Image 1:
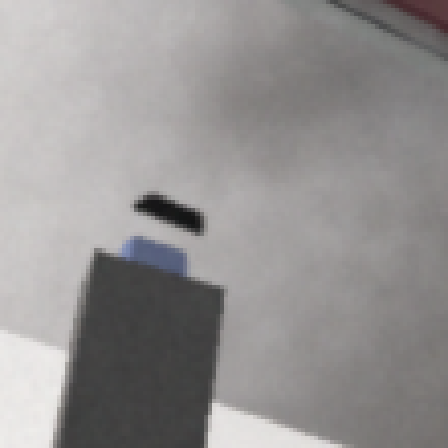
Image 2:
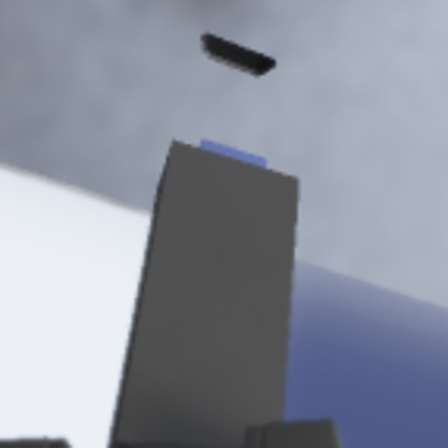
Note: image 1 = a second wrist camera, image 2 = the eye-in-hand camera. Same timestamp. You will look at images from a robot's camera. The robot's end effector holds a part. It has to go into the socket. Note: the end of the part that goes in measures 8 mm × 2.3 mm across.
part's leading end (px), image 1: (158,248)
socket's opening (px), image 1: (172,213)
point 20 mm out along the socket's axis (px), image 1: (157,327)
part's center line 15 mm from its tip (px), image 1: (142,357)
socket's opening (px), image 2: (236,56)
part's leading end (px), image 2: (232,155)
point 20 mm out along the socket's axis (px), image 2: (217,175)
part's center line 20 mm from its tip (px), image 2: (217,264)
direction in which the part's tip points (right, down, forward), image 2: [-0.06, -0.70, 0.71]
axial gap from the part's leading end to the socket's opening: 12.1 mm
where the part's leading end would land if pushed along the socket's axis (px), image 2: (242,86)
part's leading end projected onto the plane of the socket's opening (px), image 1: (167,181)
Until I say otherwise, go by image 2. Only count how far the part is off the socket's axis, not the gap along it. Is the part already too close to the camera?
No
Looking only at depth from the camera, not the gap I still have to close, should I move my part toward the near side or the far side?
Toward the near side.
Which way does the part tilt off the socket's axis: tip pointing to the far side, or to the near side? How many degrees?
far side, 10 degrees
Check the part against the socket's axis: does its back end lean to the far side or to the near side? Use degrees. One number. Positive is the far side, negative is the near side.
-10
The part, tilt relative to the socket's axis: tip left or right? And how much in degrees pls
left, 1 degree
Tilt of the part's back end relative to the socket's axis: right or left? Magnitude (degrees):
right, 1 degree
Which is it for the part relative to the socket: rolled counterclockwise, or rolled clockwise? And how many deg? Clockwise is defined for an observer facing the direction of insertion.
counterclockwise, 4 degrees
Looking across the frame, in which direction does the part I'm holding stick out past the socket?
To the right.
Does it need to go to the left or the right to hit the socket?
left
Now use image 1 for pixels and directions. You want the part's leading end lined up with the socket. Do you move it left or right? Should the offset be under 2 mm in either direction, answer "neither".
neither
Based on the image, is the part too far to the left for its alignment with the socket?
Yes
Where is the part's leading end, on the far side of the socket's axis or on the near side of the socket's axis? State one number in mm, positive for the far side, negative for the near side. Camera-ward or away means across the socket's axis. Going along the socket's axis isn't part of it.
-4.5
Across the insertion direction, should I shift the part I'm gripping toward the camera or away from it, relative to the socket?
I should shift it away from the camera.
